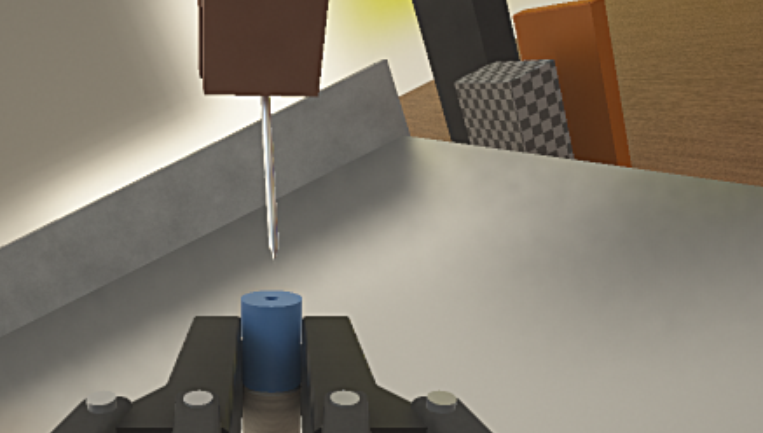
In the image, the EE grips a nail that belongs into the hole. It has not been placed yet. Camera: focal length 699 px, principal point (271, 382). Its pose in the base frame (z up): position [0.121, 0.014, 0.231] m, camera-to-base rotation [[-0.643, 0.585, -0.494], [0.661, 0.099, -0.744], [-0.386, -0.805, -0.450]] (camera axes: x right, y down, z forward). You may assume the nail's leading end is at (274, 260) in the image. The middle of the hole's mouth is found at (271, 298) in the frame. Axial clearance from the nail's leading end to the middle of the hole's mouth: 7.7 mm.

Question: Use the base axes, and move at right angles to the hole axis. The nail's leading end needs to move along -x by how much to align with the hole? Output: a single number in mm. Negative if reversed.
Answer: -1.1
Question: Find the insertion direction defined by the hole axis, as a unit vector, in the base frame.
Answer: [0.35, -0.19, -0.92]
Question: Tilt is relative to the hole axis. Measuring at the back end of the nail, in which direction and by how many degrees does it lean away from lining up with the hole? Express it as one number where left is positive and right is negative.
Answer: +3.5°
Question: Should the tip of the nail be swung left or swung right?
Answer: It should be swung left.
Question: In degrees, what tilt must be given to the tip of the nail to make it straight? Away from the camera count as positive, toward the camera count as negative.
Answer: +15.6°
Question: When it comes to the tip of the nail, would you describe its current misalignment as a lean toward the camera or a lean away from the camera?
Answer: Toward
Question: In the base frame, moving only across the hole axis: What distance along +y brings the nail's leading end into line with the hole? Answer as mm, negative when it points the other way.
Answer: 0.3
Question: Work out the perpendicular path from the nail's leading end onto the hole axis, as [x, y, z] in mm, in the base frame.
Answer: [1.1, 0.3, 0.4]
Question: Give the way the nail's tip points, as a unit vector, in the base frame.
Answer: [0.48, 0.05, -0.87]
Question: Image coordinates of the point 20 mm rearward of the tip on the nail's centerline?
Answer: (268, 159)
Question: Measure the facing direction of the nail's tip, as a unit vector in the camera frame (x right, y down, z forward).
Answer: [0.06, 0.99, 0.12]
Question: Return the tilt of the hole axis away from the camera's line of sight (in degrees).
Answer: 74.6 degrees
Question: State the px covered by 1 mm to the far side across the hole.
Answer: 1.3
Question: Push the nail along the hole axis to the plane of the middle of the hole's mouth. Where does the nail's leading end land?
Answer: (274, 297)
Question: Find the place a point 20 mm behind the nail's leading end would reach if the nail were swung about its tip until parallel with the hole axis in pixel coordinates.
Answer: (274, 158)
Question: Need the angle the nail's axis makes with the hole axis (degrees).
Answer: 16.0 degrees
